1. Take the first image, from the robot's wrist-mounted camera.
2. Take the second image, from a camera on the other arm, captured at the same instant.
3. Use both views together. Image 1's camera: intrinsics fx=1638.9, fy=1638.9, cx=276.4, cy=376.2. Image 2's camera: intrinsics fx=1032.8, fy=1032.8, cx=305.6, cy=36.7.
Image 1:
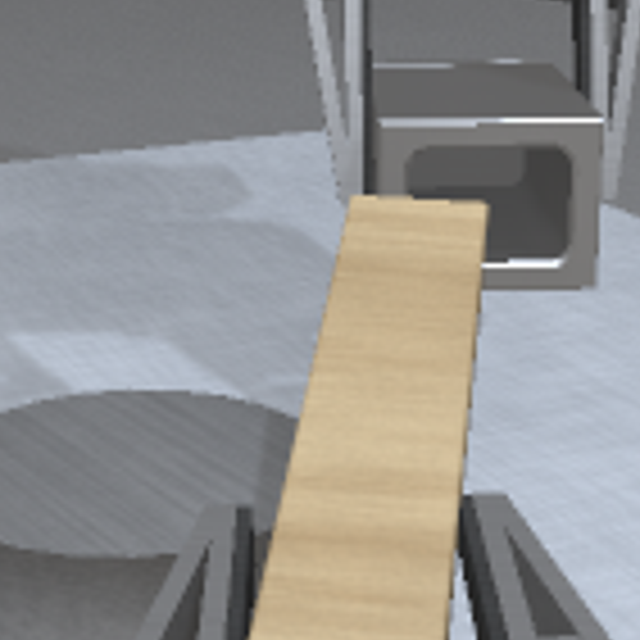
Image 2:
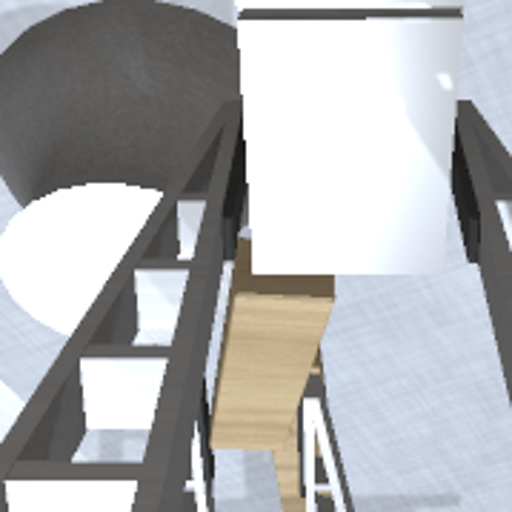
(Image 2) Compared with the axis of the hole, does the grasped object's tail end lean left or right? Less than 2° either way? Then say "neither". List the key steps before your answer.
Tip at (285, 268)
50 mm back along its center line: (256, 386)
If it were straight, that would be at (293, 463)
The difference has a component of 37.9 px left
At about 5.39 px/mm, that's 37.9 / 5.39 = 7.0 mm
Its tail end leans asin(7.0 / 50) = 8° that way, so its tip points right
=> left
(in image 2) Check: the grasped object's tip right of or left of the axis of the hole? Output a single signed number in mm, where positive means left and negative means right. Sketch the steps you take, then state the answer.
Tip at (285, 268), hole at (346, 223)
Gap along the axis ≈ 10.0 mm
Pushed straight in, it lands at (284, 220)
Its miss has a component of 62.4 px left
Scale that way ≈ 6.78 px/mm
Offset = 62.4 / 6.78 = 9.2 mm
=> 9.2
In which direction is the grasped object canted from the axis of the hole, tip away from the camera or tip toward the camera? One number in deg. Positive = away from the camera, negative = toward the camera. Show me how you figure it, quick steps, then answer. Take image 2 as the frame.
Tip at (285, 268)
50 mm back along its center line: (256, 386)
If it were straight, that would be at (293, 463)
The difference has a component of 68.5 px away from the camera
At about 4.69 px/mm, that's 68.5 / 4.69 = 14.6 mm
Its tail end leans asin(14.6 / 50) = 17° that way, so its tip points toward the camera
=> -17
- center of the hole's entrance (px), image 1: (490, 207)
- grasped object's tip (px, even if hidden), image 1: (417, 235)
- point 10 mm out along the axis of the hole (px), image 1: (499, 228)
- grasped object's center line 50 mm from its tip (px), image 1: (370, 529)
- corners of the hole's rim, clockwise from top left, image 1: (409, 151), (573, 148), (569, 262), (408, 265)
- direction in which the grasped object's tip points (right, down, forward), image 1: [0.15, -0.59, 0.79]
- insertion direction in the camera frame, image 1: [0.01, -0.33, 0.94]
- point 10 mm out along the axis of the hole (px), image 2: (346, 271)
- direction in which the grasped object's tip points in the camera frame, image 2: [0.13, -0.62, -0.77]
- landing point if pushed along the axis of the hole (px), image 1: (411, 214)
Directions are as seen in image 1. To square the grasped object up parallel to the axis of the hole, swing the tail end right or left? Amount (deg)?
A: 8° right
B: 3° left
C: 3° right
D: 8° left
A
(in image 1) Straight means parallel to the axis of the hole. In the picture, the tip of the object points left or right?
right
